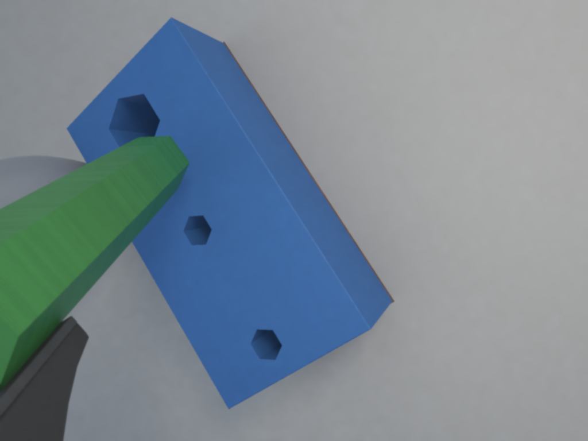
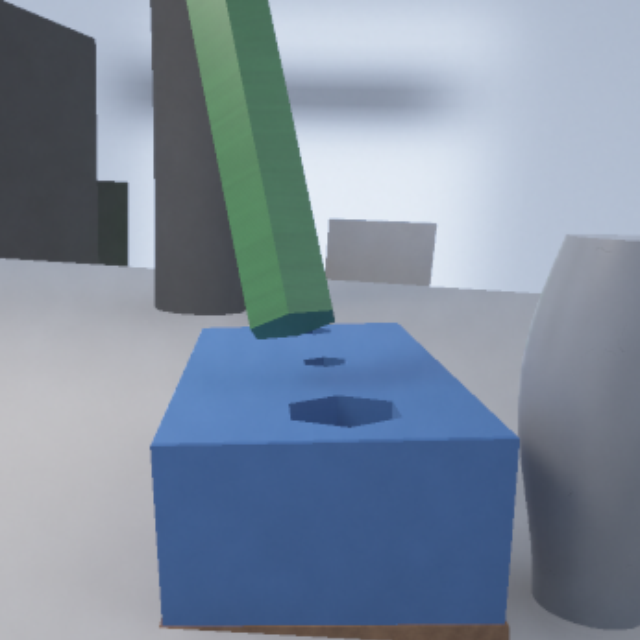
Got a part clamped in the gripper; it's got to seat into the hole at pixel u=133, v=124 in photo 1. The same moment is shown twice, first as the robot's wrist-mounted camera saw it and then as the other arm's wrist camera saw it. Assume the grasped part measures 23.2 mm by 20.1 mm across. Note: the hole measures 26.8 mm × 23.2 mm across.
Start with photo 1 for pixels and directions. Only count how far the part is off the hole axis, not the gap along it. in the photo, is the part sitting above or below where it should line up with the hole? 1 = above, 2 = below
2

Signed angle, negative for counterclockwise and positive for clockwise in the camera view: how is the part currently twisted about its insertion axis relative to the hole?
5°

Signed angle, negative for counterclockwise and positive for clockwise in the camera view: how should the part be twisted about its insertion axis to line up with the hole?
-5°

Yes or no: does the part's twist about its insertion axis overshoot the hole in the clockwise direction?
Yes

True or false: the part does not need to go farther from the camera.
False

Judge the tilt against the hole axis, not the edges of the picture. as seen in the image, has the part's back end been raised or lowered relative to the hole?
it's been lowered.

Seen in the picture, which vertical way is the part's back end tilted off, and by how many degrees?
Down, 11°

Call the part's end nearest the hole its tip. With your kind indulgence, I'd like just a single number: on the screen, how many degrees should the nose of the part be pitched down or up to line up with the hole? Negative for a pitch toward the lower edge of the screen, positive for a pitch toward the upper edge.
-11°

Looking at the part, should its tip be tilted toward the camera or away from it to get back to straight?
toward

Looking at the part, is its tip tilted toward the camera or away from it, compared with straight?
away
